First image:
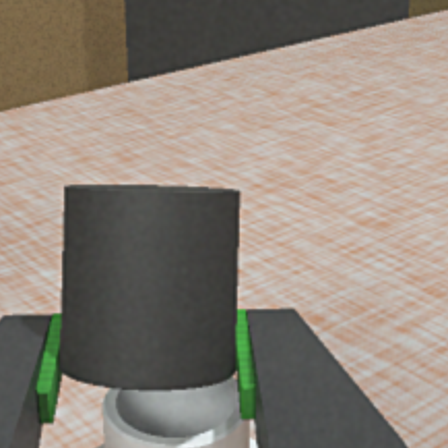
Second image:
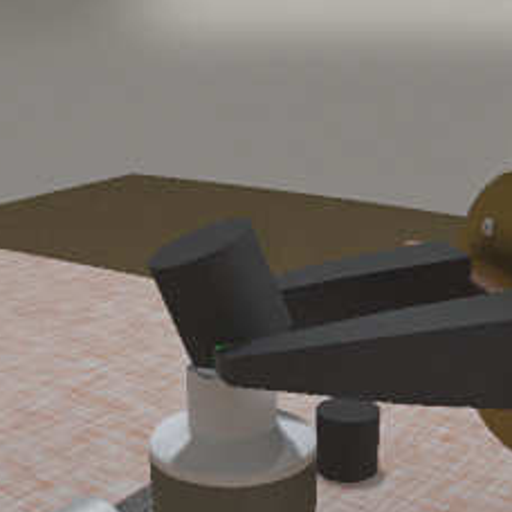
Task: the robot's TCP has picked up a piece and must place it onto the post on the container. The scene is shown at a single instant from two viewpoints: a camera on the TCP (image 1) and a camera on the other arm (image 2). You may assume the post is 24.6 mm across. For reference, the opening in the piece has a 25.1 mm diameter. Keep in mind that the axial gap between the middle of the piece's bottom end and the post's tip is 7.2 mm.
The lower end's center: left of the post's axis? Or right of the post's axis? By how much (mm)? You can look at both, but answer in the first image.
left, 4.4 mm
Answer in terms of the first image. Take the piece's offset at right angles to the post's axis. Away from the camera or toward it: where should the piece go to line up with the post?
Away from it
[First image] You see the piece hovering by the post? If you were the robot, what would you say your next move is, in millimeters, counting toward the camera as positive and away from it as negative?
-1.7 mm
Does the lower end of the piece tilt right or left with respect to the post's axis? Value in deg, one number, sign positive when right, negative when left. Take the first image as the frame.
-4
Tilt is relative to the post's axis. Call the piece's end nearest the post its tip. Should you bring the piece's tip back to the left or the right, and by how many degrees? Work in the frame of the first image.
The right, 4°
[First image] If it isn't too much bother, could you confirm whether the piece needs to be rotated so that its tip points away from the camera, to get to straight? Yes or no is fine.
Yes
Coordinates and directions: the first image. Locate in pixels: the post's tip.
(175, 400)
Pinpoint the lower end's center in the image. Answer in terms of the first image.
(147, 369)
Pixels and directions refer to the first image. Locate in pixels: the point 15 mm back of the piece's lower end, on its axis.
(150, 277)
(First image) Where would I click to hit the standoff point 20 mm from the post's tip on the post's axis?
(172, 293)
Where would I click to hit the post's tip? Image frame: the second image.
(231, 362)
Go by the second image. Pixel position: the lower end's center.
(241, 342)
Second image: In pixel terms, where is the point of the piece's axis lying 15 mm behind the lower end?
(220, 292)
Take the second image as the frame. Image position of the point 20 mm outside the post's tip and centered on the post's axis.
(229, 291)
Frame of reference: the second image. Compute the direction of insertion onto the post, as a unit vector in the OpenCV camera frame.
[0.04, 0.92, 0.40]
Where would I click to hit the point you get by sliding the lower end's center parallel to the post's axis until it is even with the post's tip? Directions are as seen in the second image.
(242, 367)
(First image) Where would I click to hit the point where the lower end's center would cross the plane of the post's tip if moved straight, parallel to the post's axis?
(149, 407)
